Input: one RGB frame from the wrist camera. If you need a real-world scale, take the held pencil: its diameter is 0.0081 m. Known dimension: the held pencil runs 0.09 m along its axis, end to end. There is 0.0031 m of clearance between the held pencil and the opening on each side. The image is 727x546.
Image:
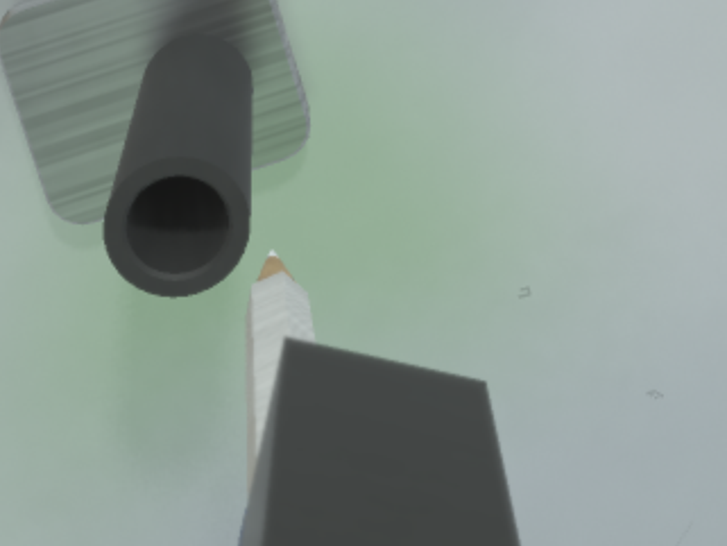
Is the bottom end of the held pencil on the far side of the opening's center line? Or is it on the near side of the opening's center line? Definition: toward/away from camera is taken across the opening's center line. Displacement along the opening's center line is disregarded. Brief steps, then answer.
Leading end at (272, 253), opening at (177, 227)
Gap along the axis ≈ 1.6 mm
Pushed straight in, it lands at (271, 246)
Its miss has a component of 18.3 px to the far side
Scale that way ≈ 6.9 px/mm
Offset = 18.3 / 6.9 = 2.7 mm
So: far side

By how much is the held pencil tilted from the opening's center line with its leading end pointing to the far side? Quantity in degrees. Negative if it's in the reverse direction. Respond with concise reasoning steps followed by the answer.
If it were straight, the held pencil would be seen about 32° from end-on
It's seen about 20° from end-on
Its back end leans 32 - 20 = 12° to the near side, so its leading end points to the far side
So: 12
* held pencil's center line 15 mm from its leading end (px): (275, 299)
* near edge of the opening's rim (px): (180, 178)
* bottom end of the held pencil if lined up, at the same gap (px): (176, 234)
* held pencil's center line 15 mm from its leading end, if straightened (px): (273, 326)
